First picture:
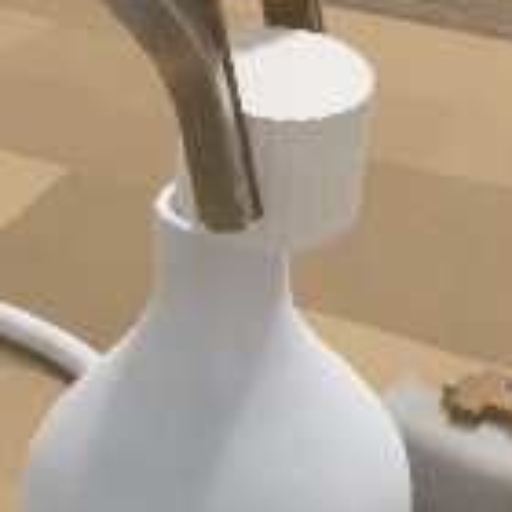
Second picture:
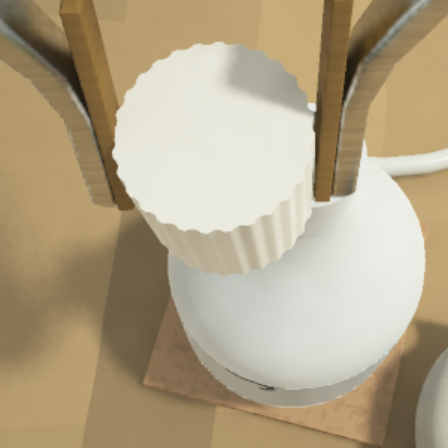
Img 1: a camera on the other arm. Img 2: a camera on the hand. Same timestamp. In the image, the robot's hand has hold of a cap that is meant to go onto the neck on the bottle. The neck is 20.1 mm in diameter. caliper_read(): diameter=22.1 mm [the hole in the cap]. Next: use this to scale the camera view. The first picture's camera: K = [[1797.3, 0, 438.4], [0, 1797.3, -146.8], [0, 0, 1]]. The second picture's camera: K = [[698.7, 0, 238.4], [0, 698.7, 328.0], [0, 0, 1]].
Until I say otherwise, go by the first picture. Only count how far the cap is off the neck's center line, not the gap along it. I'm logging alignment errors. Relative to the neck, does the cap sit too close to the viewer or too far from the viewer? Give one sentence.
It sits too close to the viewer.

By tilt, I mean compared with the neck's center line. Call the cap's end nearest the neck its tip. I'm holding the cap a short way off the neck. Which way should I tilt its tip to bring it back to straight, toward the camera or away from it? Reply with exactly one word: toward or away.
toward

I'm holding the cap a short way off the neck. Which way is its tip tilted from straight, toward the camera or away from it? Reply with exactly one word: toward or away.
away

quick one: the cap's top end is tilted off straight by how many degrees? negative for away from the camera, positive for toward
+5°

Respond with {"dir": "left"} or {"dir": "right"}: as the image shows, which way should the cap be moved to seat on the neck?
{"dir": "left"}

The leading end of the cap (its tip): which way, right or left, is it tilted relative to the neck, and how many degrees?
Left, 3°

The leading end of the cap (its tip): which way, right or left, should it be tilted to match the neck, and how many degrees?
Right, 3°

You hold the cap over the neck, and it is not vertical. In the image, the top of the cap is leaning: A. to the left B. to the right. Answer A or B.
B
